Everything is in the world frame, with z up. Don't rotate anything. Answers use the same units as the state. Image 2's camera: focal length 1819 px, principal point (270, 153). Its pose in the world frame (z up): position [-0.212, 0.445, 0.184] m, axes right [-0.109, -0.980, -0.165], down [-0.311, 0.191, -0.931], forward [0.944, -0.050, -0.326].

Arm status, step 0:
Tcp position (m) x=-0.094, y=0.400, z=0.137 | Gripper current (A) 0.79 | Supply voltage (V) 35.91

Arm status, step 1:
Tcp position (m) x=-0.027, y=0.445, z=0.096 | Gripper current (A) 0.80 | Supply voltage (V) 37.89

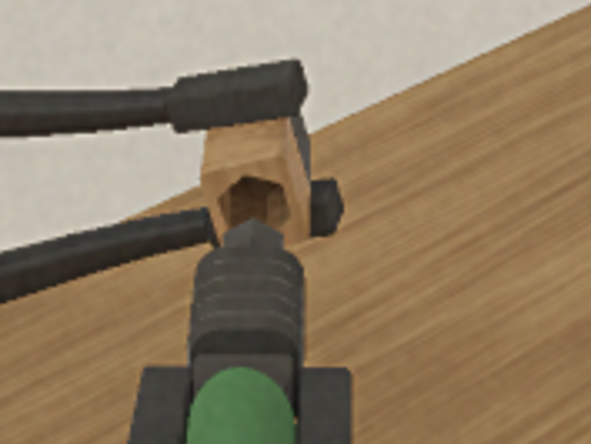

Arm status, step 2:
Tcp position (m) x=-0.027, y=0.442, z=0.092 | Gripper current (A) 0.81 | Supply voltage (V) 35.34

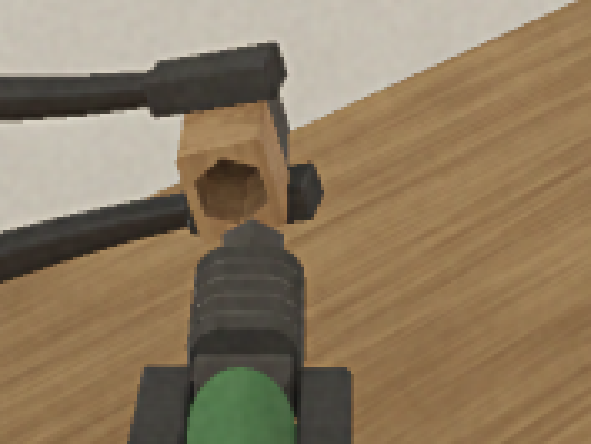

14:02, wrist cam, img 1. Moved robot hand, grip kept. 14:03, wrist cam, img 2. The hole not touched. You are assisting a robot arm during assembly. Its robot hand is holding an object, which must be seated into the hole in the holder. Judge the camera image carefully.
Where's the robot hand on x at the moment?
-0.027 m
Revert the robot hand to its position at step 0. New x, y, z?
x=-0.094, y=0.400, z=0.137
